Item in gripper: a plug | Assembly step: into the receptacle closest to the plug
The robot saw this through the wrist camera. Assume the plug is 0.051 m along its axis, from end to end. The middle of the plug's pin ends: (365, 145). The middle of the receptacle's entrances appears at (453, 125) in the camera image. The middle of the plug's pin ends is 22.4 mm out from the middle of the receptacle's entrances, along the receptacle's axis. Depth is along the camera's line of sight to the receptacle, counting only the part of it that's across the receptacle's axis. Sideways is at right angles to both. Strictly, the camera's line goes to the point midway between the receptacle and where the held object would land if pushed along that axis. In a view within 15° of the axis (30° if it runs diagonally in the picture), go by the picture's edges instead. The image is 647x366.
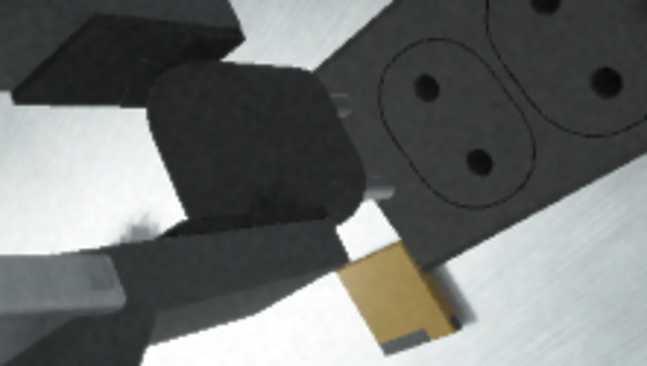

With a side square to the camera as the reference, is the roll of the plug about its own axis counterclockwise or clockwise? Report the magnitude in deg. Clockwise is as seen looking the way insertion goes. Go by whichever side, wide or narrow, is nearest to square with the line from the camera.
counterclockwise, 28°
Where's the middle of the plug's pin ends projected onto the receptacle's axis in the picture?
(395, 162)
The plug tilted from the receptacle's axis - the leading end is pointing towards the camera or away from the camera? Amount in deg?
away, 13°
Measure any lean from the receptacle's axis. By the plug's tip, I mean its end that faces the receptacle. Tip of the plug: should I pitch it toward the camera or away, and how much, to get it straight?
Toward, 13°
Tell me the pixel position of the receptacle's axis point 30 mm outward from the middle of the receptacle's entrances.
(373, 176)
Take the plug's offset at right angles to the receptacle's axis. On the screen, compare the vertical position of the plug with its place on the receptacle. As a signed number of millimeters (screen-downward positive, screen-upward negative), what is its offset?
-5.9 mm
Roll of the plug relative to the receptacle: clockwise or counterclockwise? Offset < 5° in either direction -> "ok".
ok
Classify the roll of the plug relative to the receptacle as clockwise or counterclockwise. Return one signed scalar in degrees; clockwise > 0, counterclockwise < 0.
1
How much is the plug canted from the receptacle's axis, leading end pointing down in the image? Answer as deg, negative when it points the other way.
15
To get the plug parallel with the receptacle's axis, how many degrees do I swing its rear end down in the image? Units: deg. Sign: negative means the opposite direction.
15
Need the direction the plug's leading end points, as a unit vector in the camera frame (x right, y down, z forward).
[0.66, -0.04, 0.75]
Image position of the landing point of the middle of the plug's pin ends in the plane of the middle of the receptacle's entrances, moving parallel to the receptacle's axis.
(424, 109)
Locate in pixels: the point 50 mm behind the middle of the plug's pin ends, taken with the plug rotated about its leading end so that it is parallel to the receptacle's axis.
(198, 247)
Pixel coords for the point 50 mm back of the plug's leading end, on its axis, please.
(203, 149)
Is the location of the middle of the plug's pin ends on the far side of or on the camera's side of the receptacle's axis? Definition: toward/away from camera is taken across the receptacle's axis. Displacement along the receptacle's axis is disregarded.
far side
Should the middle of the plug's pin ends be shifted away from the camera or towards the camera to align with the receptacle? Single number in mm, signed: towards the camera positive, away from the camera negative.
4.0
